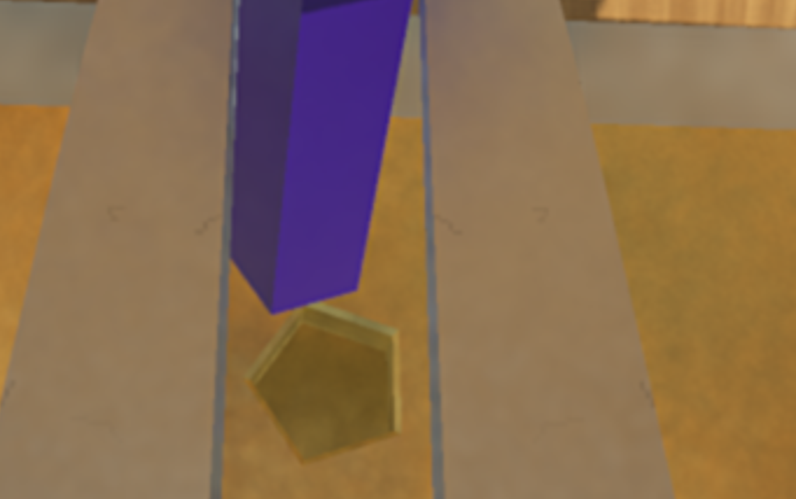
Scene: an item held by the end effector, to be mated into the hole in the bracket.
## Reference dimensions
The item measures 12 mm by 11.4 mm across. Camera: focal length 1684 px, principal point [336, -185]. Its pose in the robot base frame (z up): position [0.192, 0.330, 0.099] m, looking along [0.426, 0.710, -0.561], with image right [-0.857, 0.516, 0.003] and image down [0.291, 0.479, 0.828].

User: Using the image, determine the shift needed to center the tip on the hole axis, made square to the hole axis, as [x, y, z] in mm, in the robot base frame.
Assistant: [-3.7, 2.7, 4.9]
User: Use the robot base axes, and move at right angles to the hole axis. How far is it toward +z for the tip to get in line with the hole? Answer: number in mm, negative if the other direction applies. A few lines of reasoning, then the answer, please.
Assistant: Move to the right ≈ 5.6 mm, along [-0.79, 0.57, 0.22]
Move further from the camera ≈ -3.8 mm, along [-0.18, 0.13, -0.98]
z: 5.6 × 0.22 + -3.8 × -0.98 = 5.0 mm
Answer: 5.0
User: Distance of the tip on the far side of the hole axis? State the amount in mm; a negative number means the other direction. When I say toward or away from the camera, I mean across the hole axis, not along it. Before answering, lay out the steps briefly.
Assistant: Tip at [296, 247], hole at [330, 379]
Gap along the axis ≈ 21.3 mm
Pushed straight in, it lands at [281, 325]
Its miss has a component of 40.5 px further from the camera
Scale that way ≈ 10.75 px/mm
Offset = 40.5 / 10.75 = 3.8 mm
Answer: 3.8
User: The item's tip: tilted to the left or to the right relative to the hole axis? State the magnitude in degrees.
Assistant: right, 2 degrees
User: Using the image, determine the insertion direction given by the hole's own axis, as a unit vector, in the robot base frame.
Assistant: [0.59, 0.81, 0.00]
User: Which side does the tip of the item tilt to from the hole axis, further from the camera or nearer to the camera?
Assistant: nearer
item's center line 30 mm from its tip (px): [318, 58]
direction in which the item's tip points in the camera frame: [-0.07, 0.64, 0.77]
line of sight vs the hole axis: 16 degrees
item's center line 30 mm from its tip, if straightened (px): [324, 95]
